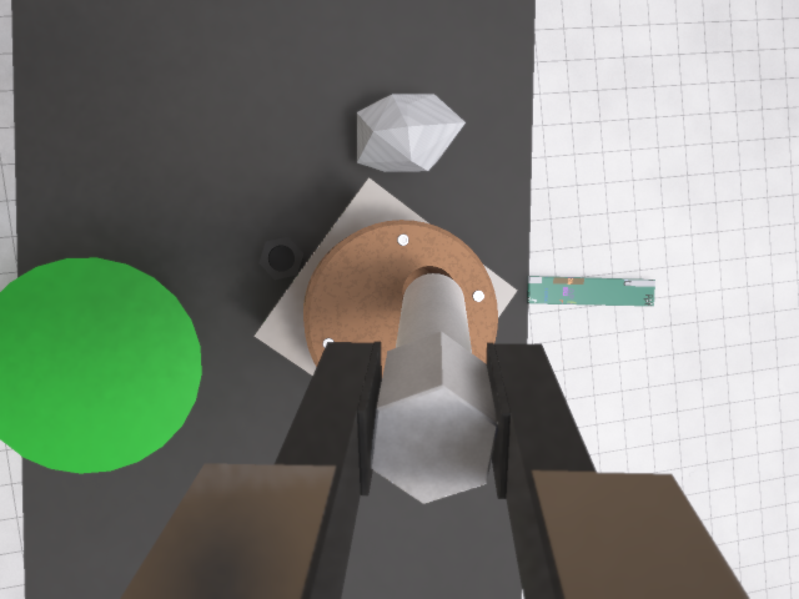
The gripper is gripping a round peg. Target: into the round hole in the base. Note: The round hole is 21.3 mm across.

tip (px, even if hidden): (433, 301)
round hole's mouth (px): (429, 293)
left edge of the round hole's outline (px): (402, 294)
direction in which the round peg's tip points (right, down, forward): [0.06, -0.33, 0.94]
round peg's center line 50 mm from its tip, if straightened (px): (476, 311)
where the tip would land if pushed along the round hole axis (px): (420, 297)

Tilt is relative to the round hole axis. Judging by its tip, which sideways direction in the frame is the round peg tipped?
Right

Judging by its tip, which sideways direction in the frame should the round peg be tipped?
Left

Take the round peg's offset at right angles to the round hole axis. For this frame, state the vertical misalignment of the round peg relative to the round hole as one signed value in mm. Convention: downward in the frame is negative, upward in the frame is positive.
-2 mm

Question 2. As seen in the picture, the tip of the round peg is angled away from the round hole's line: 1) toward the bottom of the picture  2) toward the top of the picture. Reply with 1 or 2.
2

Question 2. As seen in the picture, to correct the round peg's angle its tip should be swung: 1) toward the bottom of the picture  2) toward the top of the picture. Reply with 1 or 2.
1
